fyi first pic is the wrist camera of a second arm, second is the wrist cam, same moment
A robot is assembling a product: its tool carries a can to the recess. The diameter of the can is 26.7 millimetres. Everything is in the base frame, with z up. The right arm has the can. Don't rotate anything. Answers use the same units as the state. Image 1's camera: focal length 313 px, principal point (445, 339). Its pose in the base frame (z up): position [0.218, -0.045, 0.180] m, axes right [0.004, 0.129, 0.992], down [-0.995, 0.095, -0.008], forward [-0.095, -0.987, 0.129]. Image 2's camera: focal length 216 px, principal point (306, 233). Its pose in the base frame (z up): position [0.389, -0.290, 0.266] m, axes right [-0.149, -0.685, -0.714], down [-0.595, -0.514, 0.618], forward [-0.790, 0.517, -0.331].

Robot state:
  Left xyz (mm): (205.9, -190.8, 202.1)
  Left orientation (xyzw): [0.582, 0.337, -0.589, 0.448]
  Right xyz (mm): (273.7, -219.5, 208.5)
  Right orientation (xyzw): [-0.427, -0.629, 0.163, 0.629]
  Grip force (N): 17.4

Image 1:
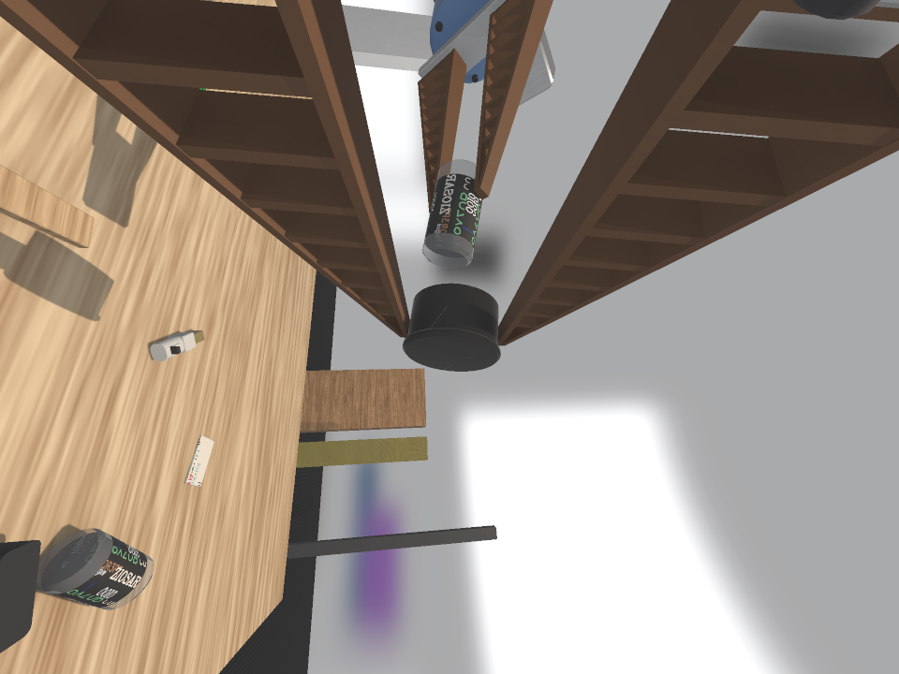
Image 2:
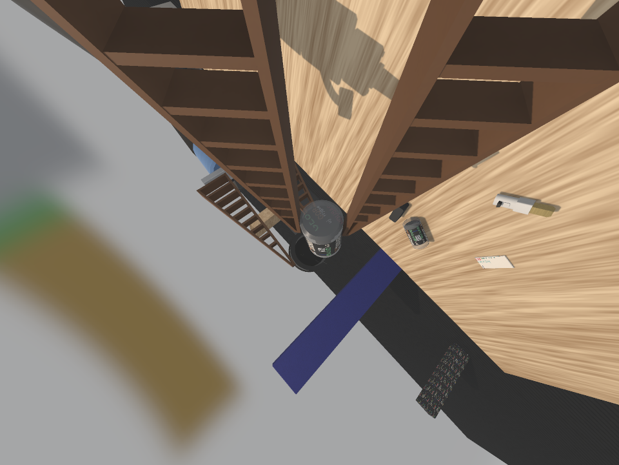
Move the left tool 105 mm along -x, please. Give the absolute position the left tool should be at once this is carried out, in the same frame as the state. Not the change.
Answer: (100.9, -190.8, 202.1)
